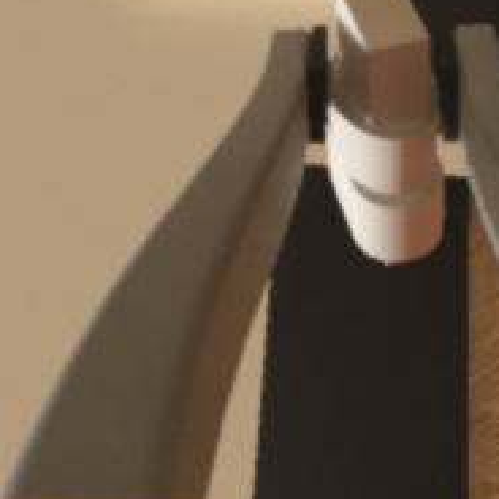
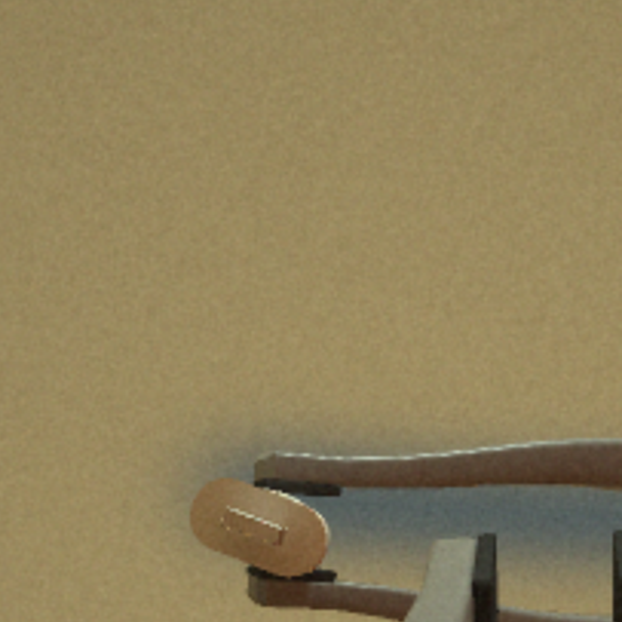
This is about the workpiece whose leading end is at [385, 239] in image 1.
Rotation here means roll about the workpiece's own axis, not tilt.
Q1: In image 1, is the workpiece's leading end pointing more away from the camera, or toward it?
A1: Away
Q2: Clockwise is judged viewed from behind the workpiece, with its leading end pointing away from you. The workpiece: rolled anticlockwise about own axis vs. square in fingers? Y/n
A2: Yes
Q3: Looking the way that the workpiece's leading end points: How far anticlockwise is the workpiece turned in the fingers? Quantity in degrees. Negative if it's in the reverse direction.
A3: 17
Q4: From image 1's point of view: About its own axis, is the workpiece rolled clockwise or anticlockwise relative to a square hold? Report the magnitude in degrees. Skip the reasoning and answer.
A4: Anticlockwise, 17°
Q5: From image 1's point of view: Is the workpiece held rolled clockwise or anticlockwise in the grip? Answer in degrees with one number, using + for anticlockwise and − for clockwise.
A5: 17
